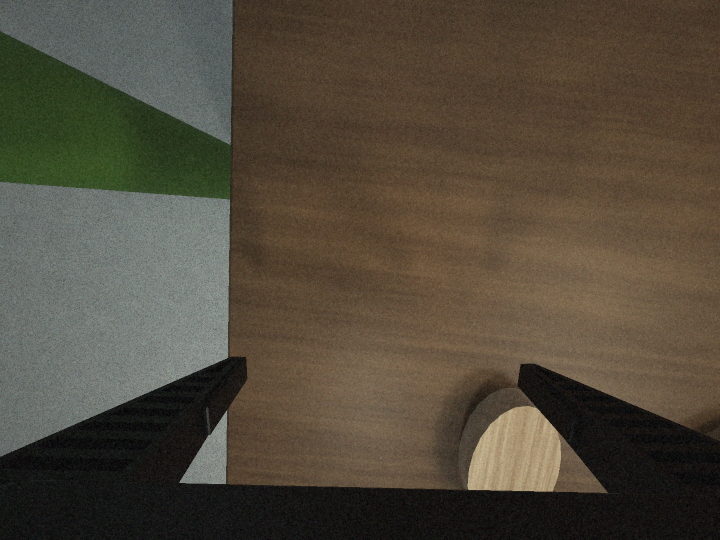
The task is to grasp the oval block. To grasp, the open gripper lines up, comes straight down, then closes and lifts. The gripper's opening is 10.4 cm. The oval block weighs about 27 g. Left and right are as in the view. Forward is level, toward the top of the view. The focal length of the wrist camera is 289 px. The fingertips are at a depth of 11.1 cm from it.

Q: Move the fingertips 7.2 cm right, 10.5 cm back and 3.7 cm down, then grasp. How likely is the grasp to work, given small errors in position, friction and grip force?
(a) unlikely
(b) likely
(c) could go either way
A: c

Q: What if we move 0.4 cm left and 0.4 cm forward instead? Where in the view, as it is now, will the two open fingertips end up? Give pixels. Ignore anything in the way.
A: (236, 357) and (510, 364)

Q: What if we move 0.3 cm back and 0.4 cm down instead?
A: (251, 368) and (512, 374)
